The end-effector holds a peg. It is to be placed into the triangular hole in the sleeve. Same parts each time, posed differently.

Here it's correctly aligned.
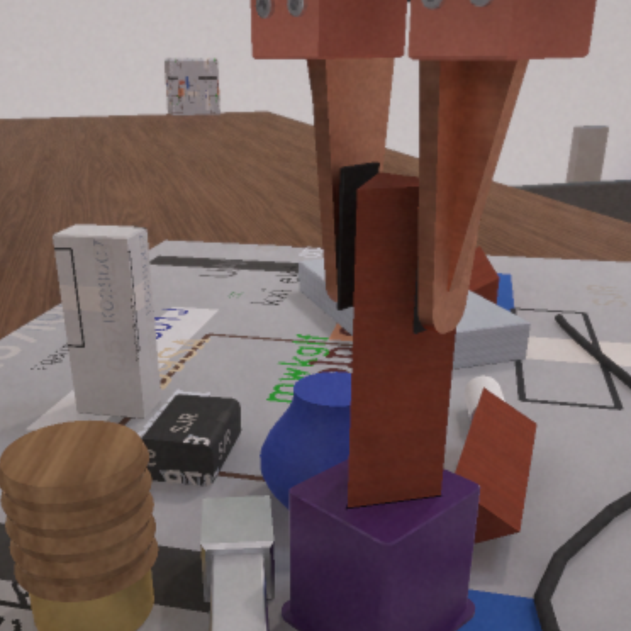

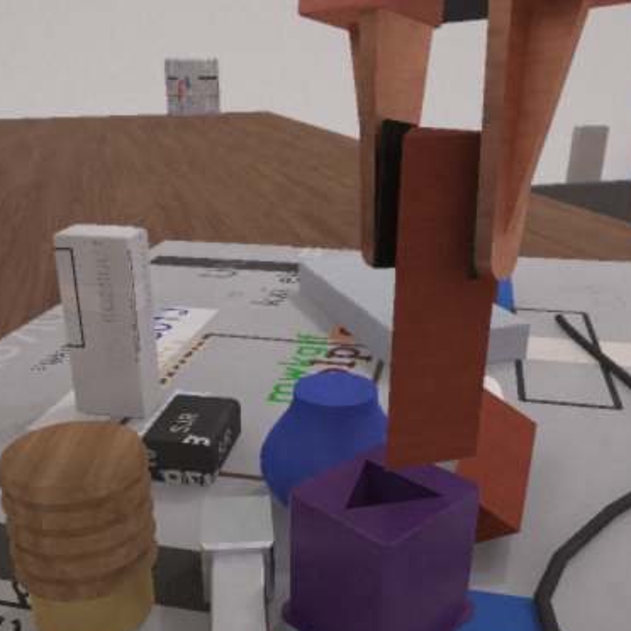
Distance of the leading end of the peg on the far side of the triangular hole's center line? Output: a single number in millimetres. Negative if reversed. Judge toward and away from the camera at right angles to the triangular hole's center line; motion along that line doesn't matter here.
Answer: +2

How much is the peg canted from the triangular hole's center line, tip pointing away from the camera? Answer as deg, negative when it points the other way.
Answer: 0

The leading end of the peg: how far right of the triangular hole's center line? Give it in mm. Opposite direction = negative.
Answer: +6

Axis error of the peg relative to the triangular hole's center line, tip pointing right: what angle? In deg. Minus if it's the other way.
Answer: 0

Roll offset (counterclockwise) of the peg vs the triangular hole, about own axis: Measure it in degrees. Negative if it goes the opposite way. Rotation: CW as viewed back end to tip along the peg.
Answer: +4
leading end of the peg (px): (417, 450)

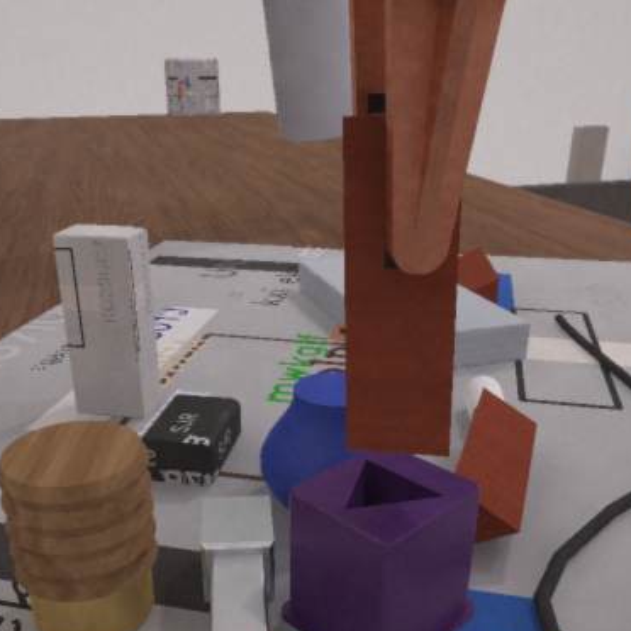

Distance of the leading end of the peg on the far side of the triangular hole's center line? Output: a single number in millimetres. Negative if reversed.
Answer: 0

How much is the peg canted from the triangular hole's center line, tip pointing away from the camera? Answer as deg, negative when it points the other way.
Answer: -2

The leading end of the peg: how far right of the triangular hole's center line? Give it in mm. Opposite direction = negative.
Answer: +3

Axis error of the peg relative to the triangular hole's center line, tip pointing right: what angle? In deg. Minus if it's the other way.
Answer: +2

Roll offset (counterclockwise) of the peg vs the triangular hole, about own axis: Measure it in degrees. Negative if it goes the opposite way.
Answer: -27
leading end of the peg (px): (400, 440)

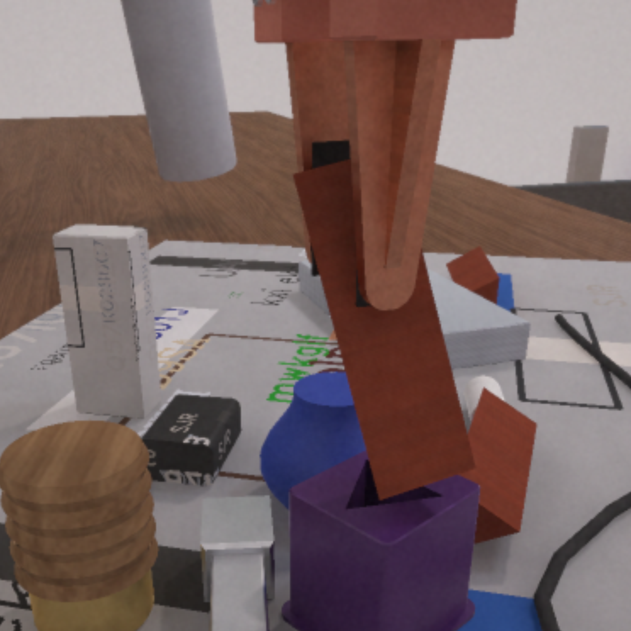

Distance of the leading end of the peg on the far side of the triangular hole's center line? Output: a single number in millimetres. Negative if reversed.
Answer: -5

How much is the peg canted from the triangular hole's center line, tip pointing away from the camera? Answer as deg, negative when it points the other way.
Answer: -13

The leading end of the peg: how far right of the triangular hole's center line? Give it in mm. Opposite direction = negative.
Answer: +7

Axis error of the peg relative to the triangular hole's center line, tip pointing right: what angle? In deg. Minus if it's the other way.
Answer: +18

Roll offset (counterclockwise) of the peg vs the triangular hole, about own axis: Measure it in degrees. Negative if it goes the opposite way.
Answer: 0
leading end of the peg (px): (417, 478)
